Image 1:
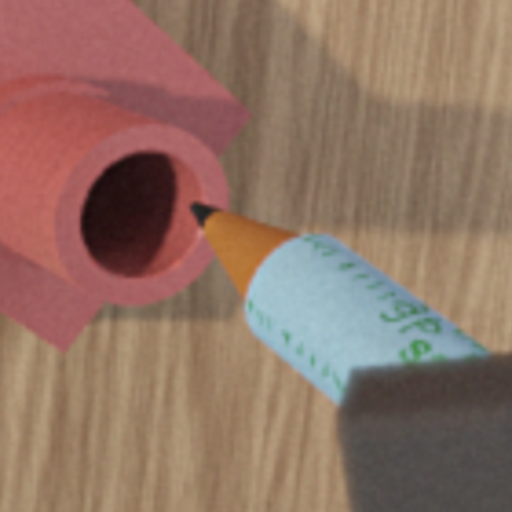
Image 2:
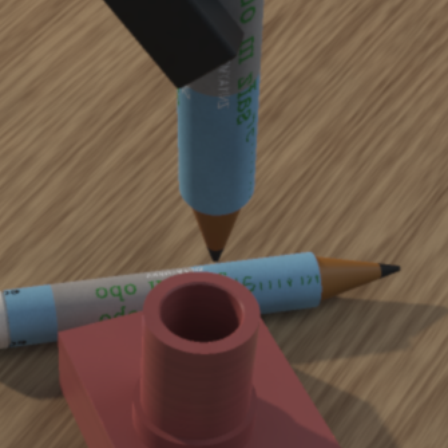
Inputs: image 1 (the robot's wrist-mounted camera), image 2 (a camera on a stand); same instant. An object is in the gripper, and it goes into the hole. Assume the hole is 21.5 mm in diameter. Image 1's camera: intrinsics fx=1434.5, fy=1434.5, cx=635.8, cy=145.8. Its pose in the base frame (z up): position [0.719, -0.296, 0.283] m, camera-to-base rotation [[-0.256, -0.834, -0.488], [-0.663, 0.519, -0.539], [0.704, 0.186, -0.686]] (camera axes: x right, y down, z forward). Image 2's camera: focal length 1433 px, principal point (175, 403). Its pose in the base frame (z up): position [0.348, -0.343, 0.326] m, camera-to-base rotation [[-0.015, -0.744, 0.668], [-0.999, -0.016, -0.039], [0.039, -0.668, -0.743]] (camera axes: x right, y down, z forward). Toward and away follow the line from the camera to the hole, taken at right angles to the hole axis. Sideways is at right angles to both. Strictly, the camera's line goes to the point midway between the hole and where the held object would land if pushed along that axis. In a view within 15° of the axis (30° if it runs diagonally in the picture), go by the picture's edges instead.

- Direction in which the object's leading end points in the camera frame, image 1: [-0.70, -0.38, 0.60]
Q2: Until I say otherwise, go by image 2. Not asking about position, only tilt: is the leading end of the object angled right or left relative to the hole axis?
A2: Right
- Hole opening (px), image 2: (201, 311)
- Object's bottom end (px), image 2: (215, 259)
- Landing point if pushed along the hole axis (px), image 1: (150, 187)
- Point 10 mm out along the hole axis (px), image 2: (203, 283)
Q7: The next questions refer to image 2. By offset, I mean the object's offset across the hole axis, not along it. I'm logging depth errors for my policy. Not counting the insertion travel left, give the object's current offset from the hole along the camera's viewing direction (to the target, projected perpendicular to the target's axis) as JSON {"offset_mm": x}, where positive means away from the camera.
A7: {"offset_mm": 4}
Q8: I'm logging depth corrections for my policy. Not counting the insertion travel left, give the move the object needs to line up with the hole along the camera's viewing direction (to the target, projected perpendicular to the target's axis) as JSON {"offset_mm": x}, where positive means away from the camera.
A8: {"offset_mm": -4}
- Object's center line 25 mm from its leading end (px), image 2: (216, 197)
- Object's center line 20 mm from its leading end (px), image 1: (263, 260)
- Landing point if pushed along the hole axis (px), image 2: (212, 301)
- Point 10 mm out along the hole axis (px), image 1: (174, 229)
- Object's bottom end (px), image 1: (194, 206)
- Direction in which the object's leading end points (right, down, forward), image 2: [0.01, 0.50, 0.86]
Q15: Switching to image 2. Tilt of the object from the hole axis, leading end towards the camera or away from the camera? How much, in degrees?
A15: 12° away
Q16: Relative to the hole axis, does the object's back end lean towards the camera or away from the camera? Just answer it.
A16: Towards
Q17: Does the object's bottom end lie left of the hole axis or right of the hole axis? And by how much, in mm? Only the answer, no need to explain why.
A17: 3 mm right
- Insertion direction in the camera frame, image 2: [-0.04, 0.67, 0.74]
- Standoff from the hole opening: 15 mm
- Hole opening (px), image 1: (145, 215)
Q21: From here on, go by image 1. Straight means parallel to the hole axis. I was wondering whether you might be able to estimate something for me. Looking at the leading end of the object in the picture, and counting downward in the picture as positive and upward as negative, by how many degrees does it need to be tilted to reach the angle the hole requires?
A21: +9°
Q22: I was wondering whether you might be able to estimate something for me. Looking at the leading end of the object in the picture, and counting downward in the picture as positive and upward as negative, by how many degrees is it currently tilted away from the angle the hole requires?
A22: -9°
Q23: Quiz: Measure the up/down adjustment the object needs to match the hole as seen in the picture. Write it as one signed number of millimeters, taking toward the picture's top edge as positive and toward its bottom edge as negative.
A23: -5 mm
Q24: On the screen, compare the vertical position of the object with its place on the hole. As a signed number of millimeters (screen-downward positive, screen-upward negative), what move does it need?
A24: +5 mm
